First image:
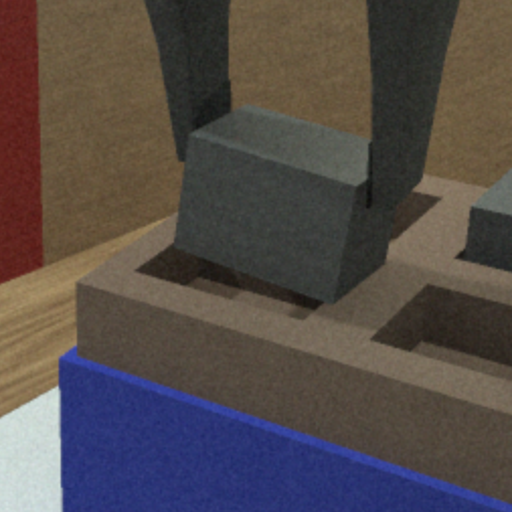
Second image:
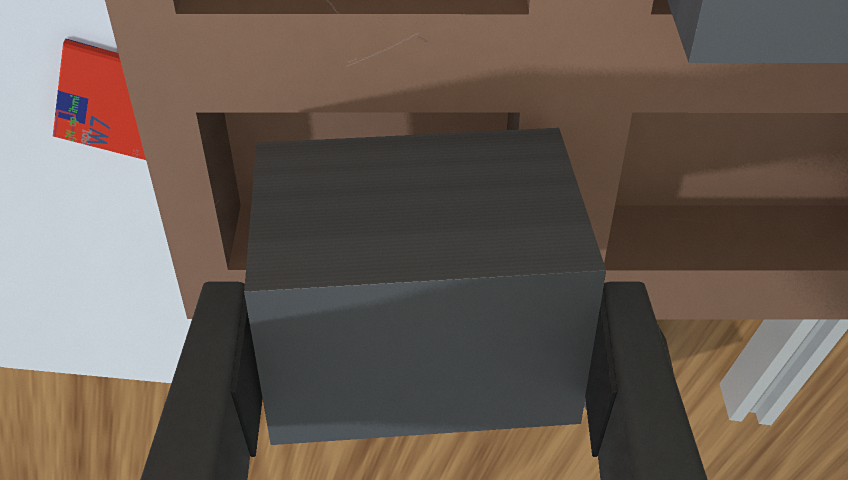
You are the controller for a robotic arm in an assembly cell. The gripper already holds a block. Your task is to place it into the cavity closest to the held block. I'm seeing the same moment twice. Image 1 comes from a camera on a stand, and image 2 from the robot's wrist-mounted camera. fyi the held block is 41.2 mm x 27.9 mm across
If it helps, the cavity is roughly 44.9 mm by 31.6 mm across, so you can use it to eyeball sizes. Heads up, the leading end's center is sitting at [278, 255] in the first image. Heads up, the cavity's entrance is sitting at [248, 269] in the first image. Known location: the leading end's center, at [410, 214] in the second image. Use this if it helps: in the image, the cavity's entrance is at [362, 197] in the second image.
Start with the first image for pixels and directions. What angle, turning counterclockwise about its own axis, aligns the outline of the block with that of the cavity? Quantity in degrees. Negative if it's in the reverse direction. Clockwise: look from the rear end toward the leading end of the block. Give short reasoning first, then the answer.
Across its leading end, its midline runs from [202, 229] to [359, 284]
Matched to the cavity, that would run from [202, 229] to [359, 284]
So it's rolled about 0°
Final answer: 0
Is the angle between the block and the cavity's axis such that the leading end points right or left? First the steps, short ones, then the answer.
Leading end at [278, 255]
20 mm back along its center line: [292, 178]
If it were straight, that would be at [283, 178]
The difference has a component of 9.1 px right
At about 4.45 px/mm, that's 9.1 / 4.45 = 2.0 mm
Its rear end leans asin(2.0 / 20) = 6° that way, so its leading end points left
Final answer: left
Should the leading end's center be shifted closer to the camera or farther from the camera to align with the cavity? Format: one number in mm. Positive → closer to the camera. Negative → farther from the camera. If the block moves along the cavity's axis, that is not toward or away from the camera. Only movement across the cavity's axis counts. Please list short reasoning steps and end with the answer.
The first image: leading end at [278, 255], cavity at [248, 269]
The second image: leading end at [410, 214], cavity at [362, 197]
Let g be the gap along the axis, d the offset away from the first image's camera, and s the offset to the right in the first image
s ≈ 7.0 mm
In the first image it looks 3.5 mm out along the axis: 0.89 g + 0.46 d = 3.5
In the second image it looks 2.0 mm out along the axis: 0.67 g - 0.63 d - 0.39 s = 2.0
Solving: g = 5.0 mm, d = -2.1 mm
Final answer: -2.1
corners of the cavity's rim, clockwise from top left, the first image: [133, 271], [199, 223], [364, 267], [303, 320]
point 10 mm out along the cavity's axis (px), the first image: [249, 231]
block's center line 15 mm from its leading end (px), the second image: [418, 285]
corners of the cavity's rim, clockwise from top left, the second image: [195, 112], [520, 112], [506, 270], [227, 270]
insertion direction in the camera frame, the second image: [0.00, -0.70, 0.71]
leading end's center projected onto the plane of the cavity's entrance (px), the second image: [410, 191]
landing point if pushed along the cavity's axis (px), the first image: [277, 274]
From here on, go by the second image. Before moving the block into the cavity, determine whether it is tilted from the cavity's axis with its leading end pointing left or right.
left
